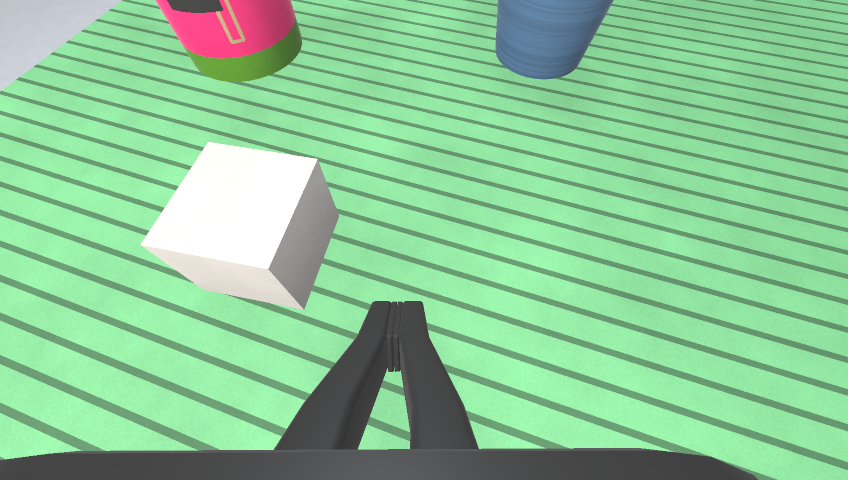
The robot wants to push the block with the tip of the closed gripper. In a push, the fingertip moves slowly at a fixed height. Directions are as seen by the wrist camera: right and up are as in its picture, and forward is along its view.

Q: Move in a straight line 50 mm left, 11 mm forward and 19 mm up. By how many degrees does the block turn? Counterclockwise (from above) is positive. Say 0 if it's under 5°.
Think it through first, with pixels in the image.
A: The push goes from (397, 317) to (276, 264).
In the image, it goes mostly left.
The center of mass is at (257, 228). Projected to the push's height, it's at (268, 241).
The push's line passes below the center of mass.
Pushing left, below the center of mass, turns it clockwise.
Answer: -20

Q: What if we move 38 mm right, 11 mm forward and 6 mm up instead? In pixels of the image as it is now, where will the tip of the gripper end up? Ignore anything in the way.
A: (494, 295)
